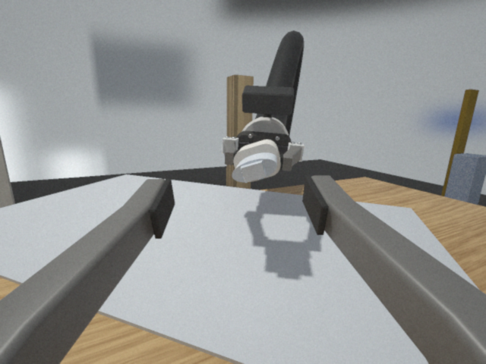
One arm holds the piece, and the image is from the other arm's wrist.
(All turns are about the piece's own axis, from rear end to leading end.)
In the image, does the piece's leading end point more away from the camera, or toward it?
toward
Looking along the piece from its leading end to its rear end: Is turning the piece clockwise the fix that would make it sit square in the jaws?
yes
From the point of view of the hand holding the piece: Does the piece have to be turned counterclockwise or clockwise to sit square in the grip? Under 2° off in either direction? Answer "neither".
counterclockwise
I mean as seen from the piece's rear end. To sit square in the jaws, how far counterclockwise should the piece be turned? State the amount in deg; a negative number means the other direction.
22
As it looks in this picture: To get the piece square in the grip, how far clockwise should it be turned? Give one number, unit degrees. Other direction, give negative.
22
